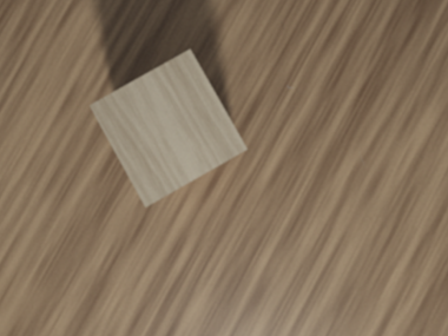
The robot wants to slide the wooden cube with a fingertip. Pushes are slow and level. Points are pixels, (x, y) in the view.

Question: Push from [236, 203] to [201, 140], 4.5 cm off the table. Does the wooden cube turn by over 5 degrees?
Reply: Yes.
